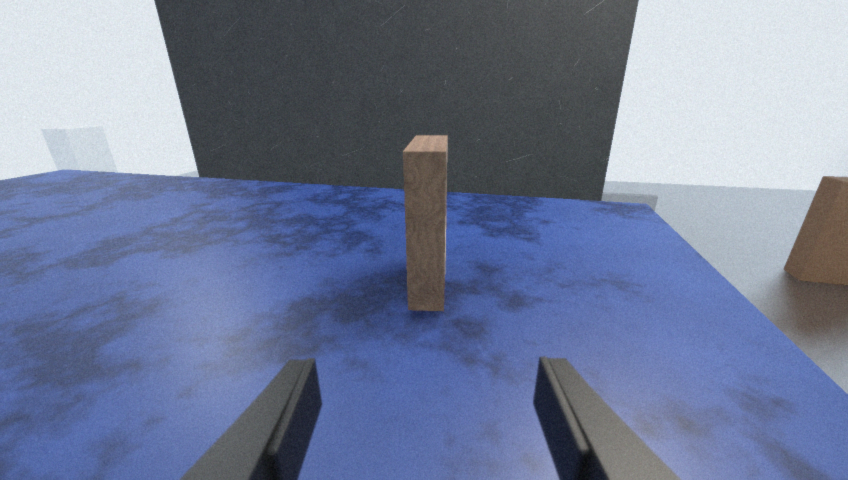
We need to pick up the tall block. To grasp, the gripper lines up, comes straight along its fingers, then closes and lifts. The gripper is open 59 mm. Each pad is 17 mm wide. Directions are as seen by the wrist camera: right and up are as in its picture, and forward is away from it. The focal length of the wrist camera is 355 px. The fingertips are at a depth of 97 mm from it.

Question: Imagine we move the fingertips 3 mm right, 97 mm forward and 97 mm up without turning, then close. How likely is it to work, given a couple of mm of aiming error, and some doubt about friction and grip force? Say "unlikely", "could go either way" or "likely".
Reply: could go either way

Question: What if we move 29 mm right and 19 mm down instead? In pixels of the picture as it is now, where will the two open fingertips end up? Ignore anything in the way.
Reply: [423, 448] and [640, 447]

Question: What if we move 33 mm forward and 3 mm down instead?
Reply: [346, 354] and [506, 353]

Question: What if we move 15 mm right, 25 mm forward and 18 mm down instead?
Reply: [385, 404] and [557, 404]

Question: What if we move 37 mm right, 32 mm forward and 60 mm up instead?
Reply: [445, 179] and [608, 178]

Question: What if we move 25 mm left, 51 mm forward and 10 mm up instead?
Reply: [295, 309] and [436, 308]

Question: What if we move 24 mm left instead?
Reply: [231, 380] and [447, 379]
